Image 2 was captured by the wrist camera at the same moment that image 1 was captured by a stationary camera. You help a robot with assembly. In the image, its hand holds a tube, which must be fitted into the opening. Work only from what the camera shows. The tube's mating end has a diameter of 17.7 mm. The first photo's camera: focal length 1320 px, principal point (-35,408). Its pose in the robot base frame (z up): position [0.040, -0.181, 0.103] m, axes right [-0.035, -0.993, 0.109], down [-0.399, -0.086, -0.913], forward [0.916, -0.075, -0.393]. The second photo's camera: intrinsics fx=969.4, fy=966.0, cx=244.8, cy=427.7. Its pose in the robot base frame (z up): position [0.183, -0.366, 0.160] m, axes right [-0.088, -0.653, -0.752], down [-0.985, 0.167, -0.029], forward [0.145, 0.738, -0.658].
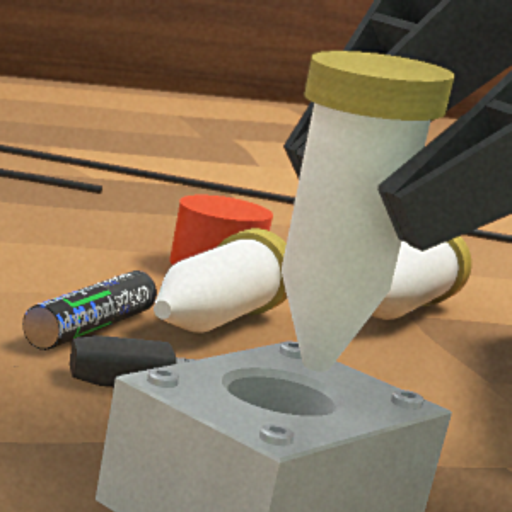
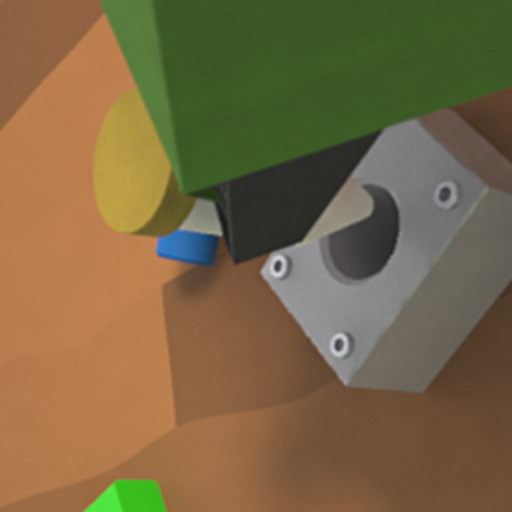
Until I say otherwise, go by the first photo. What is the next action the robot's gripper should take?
Swing the tube's back end 3 deg away from the camera, pivoting on its tip. Shift the tube 4.5 mm left and 4.0 mm toward the camera. Then push it straight in.
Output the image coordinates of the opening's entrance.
(282,390)
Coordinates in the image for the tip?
(316,366)
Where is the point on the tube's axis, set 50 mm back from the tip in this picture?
(381,70)
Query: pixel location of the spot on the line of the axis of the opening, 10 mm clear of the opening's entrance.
(295,335)
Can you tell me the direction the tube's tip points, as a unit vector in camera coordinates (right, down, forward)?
[-0.08, 0.90, 0.43]
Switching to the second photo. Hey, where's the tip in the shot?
(364,206)
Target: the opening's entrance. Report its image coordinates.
(358,231)
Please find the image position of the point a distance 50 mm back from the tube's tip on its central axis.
(135,162)
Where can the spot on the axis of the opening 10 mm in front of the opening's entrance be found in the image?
(321,222)
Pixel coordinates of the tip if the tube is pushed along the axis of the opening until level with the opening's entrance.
(379,210)
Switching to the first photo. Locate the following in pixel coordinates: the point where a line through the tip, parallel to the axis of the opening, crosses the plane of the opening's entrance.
(311,388)
